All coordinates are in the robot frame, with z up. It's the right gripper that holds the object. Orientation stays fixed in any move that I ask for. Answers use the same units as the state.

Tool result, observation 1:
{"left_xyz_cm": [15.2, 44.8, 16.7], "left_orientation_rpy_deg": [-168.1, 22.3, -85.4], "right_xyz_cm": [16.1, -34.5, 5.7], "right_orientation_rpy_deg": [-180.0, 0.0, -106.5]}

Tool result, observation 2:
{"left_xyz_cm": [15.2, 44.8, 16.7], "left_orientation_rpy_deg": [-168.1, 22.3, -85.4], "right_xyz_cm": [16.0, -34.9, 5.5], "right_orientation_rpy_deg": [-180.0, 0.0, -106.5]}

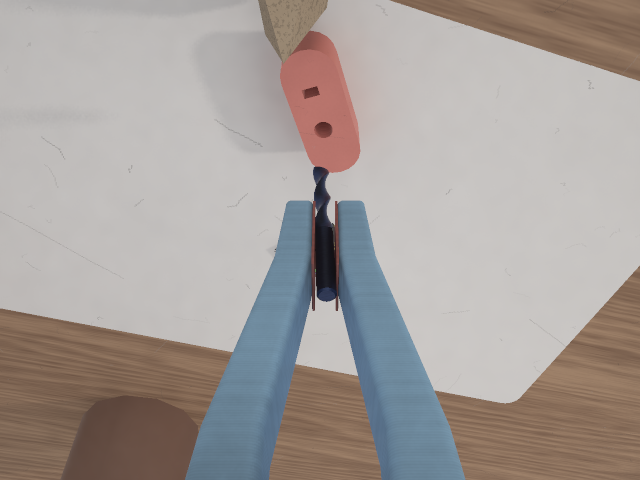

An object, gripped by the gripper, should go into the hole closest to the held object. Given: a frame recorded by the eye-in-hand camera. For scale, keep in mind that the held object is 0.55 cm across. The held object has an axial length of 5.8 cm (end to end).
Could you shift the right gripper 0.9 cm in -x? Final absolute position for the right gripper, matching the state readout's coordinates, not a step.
[15.1, -34.9, 5.5]
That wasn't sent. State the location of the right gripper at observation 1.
[16.1, -34.5, 5.7]
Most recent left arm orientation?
[-168.1, 22.3, -85.4]
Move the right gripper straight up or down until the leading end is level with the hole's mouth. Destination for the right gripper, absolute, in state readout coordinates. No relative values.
[16.0, -34.9, 2.9]
